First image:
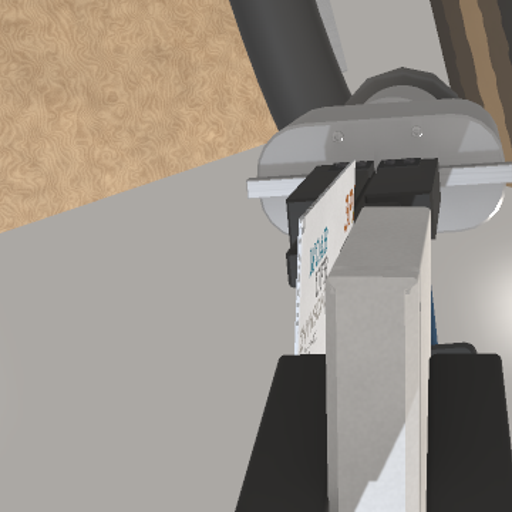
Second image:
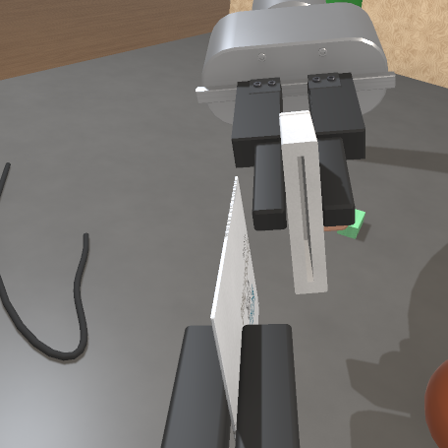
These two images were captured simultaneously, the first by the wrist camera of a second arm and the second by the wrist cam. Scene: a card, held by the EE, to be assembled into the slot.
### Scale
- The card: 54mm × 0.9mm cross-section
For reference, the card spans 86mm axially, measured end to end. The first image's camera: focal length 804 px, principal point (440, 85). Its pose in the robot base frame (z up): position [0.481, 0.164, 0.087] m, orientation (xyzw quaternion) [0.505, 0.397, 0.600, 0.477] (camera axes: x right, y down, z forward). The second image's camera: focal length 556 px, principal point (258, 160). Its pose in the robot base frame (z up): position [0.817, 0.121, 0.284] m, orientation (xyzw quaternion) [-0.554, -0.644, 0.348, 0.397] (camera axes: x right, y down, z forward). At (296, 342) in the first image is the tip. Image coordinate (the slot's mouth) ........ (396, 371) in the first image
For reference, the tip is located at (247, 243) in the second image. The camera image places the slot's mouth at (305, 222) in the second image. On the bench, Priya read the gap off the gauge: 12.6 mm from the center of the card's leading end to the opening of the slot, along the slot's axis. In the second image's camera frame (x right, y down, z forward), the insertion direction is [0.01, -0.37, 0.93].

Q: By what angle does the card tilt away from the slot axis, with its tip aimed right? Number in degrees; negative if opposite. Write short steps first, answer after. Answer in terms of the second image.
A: Tip at (247, 243)
50 mm back along its center line: (240, 323)
If it were straight, that would be at (242, 329)
The difference has a component of 1.6 px left
At about 3.43 px/mm, that's 1.6 / 3.43 = 0.5 mm
Its rear end leans asin(0.5 / 50) = 1° that way, so its tip points right
=> 1

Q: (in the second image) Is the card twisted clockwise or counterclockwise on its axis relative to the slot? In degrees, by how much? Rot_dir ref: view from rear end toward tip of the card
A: 2° counterclockwise

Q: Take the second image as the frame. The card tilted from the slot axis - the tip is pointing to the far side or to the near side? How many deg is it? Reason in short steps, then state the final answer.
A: If it were straight, the card would be seen about 30° from end-on
It's seen about 28° from end-on
Its rear end leans 30 - 28 = 2° to the near side, so its tip points to the far side
=> 2° to the far side

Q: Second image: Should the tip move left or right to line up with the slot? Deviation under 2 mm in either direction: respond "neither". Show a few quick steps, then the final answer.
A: Tip at (247, 243), slot at (305, 222)
Gap along the axis ≈ 12.6 mm
Pushed straight in, it lands at (248, 227)
Its miss has a component of 57.4 px left
Scale that way ≈ 2.53 px/mm
Offset = 57.4 / 2.53 = 22.7 mm
=> Right

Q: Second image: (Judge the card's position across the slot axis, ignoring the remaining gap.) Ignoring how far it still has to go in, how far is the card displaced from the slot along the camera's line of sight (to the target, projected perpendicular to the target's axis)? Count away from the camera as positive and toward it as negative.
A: +1.2 mm

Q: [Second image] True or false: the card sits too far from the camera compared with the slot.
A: True

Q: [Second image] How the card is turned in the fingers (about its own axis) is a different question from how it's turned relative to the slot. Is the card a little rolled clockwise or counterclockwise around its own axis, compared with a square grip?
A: Counterclockwise
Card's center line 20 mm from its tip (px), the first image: (313, 311)
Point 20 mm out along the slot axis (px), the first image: (404, 330)
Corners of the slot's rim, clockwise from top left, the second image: (297, 156), (304, 155), (313, 281), (307, 282)
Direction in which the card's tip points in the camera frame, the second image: [0.02, -0.33, 0.95]
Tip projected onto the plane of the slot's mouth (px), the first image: (283, 369)
